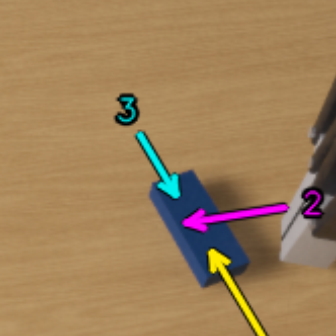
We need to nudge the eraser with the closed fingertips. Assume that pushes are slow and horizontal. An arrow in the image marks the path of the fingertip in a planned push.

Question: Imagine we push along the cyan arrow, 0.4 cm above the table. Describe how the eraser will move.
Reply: It slides along with almost no turn.
